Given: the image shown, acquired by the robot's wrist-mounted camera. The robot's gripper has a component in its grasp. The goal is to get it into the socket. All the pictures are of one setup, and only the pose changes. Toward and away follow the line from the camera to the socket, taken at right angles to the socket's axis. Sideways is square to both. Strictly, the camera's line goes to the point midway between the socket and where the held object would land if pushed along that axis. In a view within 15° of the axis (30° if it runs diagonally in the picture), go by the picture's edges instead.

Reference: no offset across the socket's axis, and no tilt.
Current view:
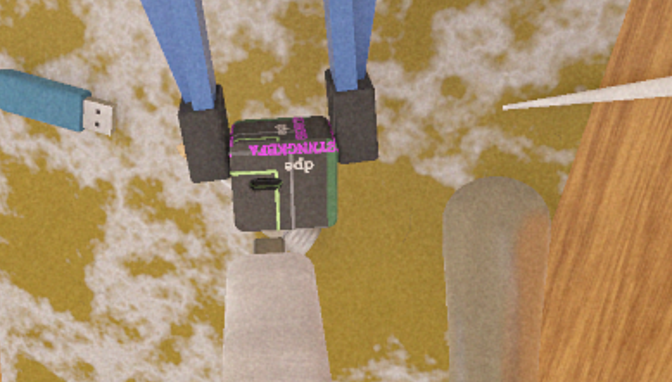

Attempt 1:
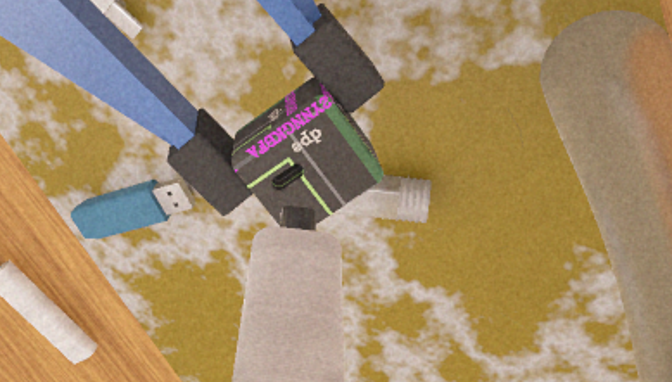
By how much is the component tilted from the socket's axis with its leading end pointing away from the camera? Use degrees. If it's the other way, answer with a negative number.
-9
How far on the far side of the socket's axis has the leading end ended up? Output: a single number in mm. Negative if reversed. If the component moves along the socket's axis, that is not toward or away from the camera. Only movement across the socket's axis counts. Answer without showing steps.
2.4
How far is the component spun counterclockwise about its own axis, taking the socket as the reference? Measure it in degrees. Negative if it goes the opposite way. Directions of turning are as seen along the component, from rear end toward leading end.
-42
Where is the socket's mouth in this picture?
[288, 177]

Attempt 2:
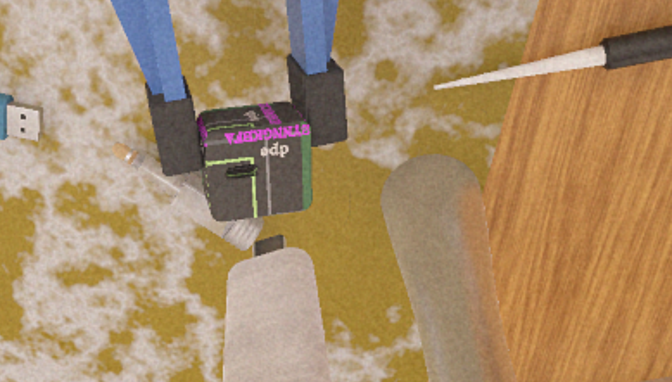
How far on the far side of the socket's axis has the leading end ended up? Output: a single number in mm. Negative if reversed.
3.0
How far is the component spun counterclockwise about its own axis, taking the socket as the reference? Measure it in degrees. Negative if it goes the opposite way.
16
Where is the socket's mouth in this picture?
[242, 172]

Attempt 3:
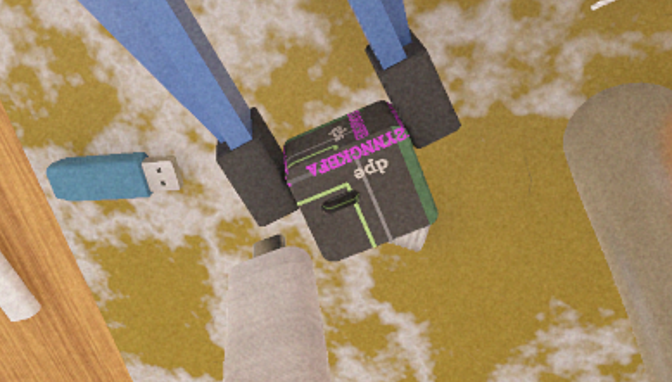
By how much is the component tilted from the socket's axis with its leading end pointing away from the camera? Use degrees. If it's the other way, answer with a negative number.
0
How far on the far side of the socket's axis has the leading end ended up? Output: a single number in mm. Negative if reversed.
5.5
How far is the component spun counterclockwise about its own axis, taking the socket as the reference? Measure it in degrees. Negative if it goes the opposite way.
-2
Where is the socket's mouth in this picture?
[341, 202]

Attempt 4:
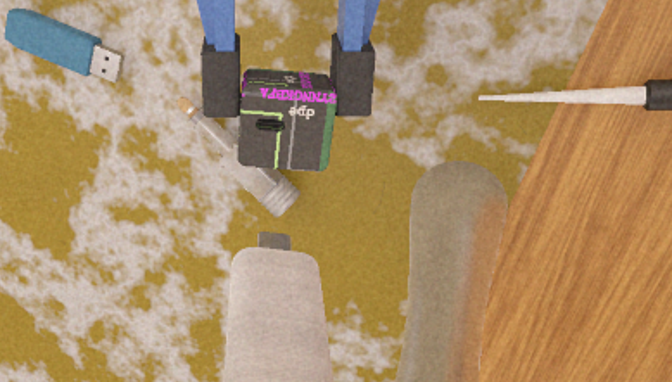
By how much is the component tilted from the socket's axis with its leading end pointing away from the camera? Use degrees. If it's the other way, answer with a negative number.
-1
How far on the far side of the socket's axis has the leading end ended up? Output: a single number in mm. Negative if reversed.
3.9
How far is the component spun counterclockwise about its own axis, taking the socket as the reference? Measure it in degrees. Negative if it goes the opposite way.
-3
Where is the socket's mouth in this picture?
[270, 125]

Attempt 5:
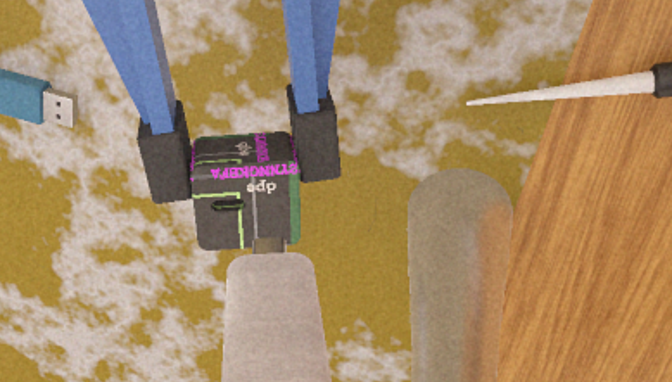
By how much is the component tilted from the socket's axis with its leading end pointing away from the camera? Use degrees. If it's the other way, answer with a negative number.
5
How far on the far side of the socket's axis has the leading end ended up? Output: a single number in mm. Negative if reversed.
-5.6
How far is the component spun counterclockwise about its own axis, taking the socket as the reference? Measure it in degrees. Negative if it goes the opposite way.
0
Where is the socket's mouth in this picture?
[228, 206]

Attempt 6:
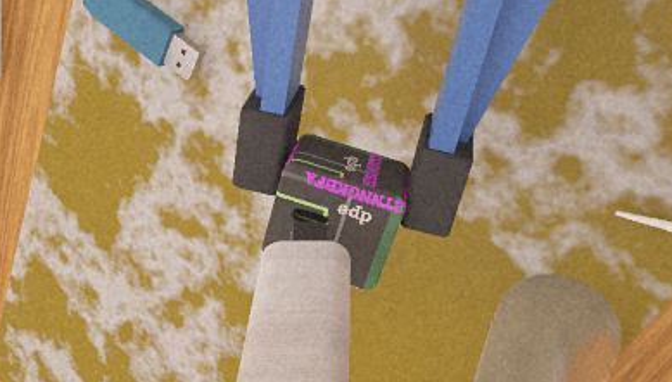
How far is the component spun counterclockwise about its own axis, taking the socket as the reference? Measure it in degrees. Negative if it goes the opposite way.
17
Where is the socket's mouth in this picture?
[310, 219]

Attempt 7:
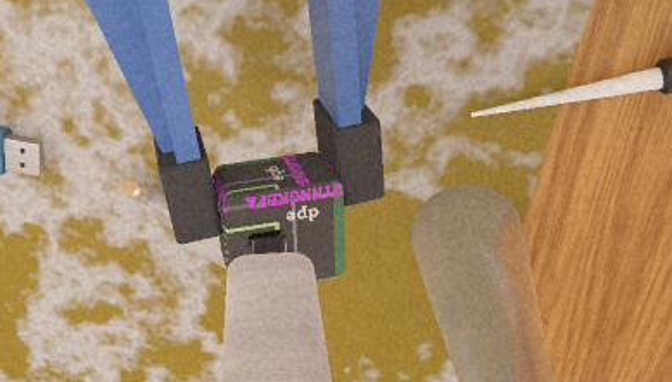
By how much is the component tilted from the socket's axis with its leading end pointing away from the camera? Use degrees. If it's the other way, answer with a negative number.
4
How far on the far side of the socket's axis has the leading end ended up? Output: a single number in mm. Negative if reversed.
-1.2
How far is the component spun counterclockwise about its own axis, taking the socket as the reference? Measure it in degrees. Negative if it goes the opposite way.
-1
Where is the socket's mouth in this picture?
[266, 239]
